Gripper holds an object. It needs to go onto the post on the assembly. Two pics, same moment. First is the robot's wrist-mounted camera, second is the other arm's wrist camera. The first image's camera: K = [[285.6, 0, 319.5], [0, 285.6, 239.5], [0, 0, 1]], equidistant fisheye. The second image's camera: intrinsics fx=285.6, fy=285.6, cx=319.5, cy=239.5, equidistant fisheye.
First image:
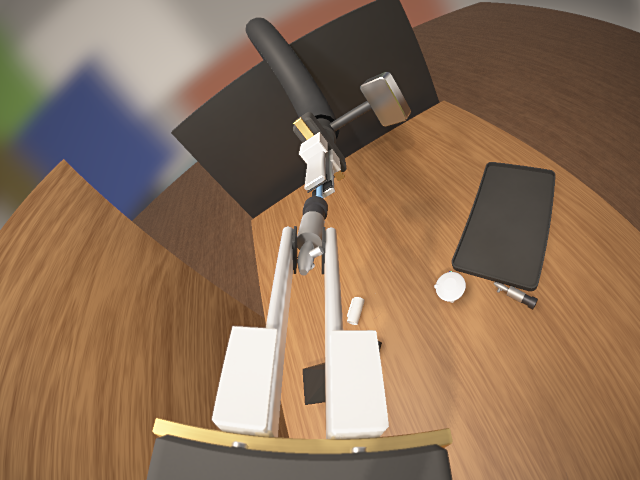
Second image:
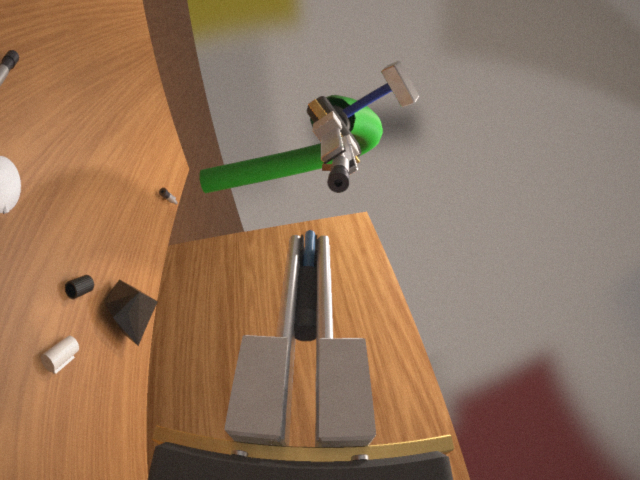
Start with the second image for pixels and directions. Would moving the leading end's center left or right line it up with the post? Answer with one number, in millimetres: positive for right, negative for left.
-20.0

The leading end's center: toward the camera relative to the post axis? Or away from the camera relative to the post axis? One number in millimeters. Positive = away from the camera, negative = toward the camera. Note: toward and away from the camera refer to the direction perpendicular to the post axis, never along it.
-10.1

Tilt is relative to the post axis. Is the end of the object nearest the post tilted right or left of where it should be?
left

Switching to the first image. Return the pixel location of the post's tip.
(319, 198)

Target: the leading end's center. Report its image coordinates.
(316, 206)

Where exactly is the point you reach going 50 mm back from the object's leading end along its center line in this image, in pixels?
(307, 249)

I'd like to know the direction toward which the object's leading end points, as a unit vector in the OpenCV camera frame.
[0.08, -0.55, 0.83]

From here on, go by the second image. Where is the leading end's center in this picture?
(338, 182)

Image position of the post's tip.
(310, 234)

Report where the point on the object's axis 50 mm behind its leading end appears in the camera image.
(340, 161)

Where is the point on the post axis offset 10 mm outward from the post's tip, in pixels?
(310, 225)

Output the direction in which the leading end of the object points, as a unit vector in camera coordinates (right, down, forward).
[-0.10, 0.56, -0.82]

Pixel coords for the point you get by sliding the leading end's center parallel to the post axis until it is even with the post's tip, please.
(343, 218)

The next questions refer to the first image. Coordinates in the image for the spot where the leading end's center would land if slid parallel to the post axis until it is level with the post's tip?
(317, 175)

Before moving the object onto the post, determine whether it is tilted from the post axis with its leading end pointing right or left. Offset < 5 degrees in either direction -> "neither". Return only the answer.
neither

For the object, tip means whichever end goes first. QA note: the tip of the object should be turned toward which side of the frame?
Left
